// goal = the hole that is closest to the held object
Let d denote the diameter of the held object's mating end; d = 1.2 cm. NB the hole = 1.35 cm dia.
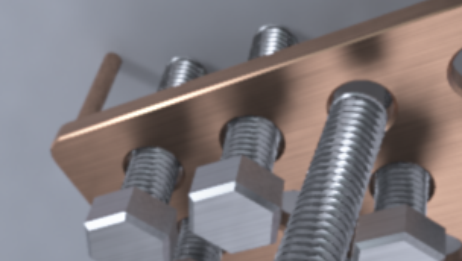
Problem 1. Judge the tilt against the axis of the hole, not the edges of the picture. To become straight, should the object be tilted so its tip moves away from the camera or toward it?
It should be tilted so its tip moves away from the camera.
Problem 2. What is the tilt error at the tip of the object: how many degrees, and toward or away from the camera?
3.2° toward the camera
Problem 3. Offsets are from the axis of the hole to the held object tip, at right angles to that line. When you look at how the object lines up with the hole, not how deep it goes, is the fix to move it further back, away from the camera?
Yes
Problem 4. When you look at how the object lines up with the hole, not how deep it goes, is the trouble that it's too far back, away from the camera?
No
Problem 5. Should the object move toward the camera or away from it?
away
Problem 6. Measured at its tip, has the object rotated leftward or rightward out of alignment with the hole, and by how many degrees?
Rightward, 8.0°
